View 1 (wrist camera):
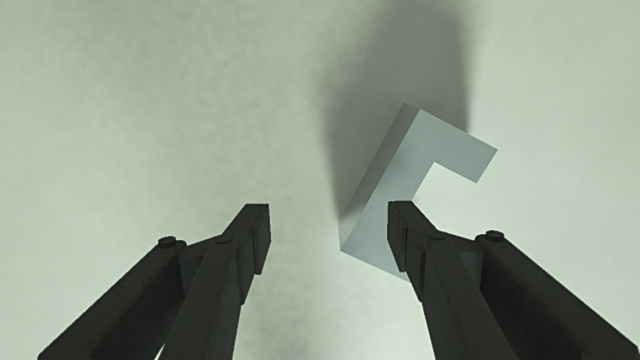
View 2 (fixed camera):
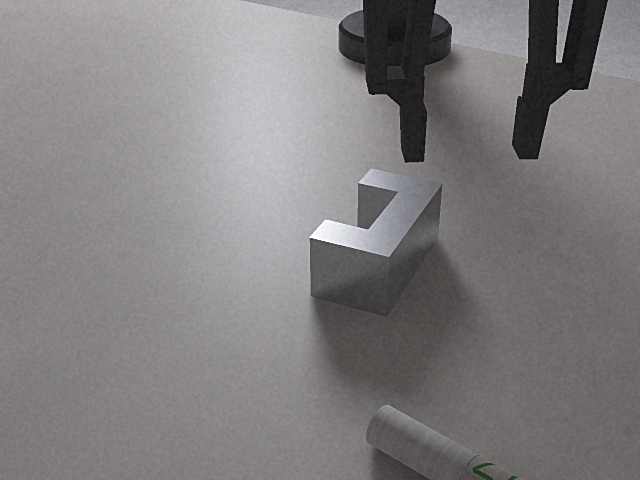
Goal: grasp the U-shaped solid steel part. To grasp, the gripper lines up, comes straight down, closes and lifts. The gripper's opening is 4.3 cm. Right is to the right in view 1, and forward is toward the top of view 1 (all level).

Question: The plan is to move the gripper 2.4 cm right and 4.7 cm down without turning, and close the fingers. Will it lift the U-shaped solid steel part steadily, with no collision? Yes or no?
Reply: Yes

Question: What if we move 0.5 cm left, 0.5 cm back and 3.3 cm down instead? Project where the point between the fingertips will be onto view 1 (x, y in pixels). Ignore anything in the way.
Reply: (317, 204)

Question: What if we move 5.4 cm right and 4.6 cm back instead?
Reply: (461, 328)

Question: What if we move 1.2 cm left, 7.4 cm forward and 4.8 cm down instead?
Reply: (300, 21)

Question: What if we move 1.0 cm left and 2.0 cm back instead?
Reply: (301, 269)

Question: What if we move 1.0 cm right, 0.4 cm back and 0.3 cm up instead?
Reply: (357, 235)

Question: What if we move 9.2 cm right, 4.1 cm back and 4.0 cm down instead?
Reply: (510, 266)

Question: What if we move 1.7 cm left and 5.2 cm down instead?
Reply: (294, 181)

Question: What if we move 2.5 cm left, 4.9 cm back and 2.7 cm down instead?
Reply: (274, 294)
